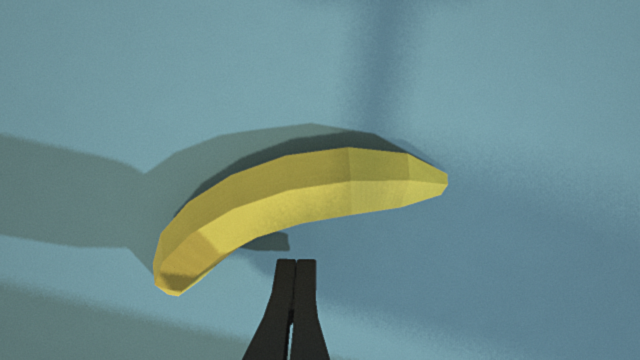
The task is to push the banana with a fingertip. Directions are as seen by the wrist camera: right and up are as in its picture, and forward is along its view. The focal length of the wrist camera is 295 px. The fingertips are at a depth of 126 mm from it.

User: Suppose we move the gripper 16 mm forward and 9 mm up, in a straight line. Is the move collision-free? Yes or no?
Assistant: No

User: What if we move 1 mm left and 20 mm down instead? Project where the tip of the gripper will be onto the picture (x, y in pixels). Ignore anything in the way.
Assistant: [294, 314]
